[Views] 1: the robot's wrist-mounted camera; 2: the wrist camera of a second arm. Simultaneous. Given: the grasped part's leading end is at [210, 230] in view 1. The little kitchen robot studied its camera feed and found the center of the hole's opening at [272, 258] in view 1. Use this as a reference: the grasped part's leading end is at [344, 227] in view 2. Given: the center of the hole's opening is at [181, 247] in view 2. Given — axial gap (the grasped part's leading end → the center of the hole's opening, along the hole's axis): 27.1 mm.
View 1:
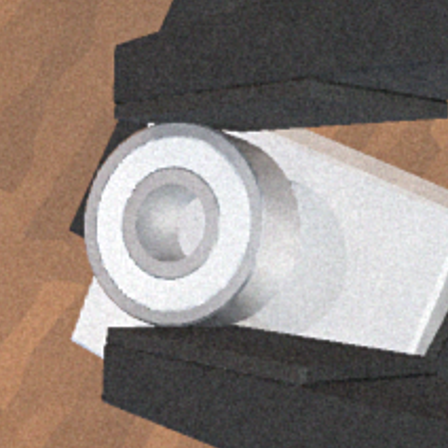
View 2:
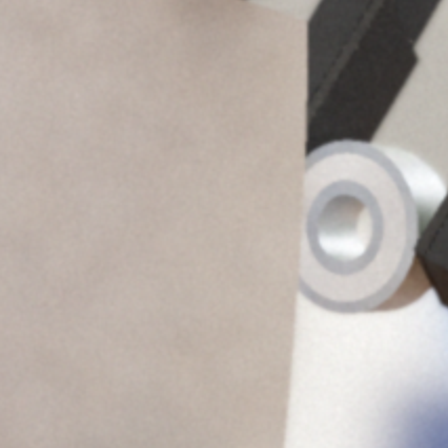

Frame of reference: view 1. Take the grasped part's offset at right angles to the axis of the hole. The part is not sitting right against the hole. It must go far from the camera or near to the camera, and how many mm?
Far from the camera, by 5 mm.
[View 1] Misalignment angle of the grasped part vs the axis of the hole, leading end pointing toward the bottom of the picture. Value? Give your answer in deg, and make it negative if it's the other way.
3
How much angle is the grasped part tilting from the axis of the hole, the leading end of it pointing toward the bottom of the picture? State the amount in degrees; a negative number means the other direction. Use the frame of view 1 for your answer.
3
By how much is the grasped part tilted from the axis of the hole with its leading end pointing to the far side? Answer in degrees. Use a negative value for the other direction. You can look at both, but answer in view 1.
2
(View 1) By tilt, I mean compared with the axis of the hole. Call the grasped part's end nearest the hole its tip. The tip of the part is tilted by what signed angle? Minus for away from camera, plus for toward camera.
-2°
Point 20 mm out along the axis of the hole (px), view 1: [202, 257]
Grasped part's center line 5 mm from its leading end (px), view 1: [189, 226]
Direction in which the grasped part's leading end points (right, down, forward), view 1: [0.57, 0.04, 0.82]
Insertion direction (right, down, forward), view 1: [0.60, -0.01, 0.80]
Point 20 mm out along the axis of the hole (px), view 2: [282, 251]
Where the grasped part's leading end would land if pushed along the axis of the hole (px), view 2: [217, 218]
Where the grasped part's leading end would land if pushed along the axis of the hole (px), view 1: [305, 237]
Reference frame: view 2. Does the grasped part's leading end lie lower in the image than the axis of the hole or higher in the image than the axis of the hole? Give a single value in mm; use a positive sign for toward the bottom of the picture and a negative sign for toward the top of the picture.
-3
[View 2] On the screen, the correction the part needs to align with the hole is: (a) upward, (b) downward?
(b) downward
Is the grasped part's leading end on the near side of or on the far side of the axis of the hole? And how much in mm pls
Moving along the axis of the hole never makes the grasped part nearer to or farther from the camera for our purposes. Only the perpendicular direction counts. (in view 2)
Near side, 5 mm
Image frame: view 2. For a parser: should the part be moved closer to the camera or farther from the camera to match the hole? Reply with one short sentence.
It should be moved farther from the camera.
